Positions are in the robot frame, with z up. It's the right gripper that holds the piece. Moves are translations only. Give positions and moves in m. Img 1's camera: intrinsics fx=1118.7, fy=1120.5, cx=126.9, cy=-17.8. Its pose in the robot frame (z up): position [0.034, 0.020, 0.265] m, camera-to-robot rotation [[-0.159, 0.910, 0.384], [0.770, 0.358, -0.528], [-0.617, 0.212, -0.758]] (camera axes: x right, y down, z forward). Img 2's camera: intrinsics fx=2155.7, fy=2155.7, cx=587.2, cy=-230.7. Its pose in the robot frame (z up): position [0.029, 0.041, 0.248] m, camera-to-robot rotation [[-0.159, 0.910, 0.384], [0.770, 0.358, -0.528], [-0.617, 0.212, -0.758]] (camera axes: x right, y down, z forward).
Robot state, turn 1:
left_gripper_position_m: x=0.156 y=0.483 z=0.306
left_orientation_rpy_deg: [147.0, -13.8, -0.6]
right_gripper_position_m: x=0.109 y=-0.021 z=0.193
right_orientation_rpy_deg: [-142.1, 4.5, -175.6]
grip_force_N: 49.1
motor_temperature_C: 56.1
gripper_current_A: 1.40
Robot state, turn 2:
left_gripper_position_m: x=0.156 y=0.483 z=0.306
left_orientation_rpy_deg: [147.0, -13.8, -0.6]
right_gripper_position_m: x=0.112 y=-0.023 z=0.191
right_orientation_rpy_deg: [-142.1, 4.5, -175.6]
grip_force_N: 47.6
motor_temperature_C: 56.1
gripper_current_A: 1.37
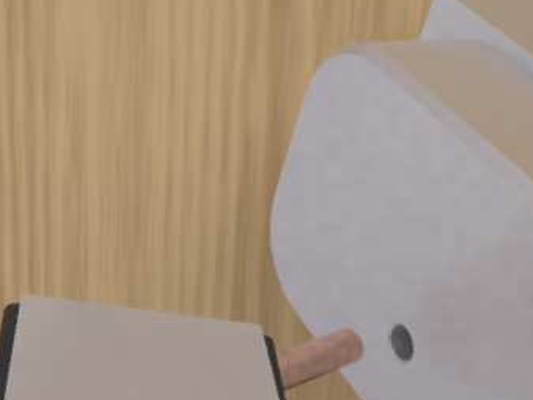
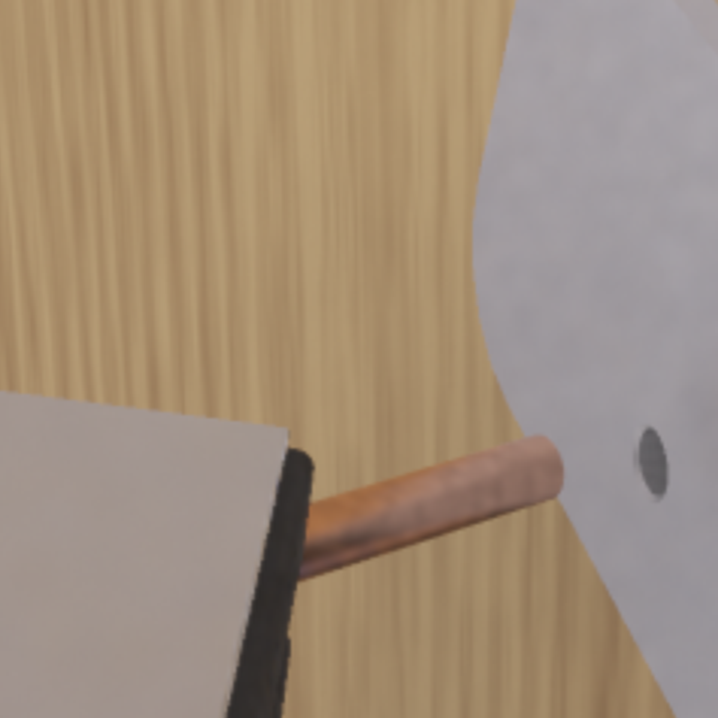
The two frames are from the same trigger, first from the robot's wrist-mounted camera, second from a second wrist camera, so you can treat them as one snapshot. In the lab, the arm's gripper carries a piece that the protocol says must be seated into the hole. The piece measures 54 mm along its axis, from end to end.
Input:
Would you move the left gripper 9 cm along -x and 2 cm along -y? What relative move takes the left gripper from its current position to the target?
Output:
x=-0.090 y=-0.020 z=0.000
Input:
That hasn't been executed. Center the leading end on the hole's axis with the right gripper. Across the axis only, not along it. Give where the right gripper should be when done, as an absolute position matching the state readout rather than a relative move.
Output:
x=0.113 y=-0.022 z=0.191
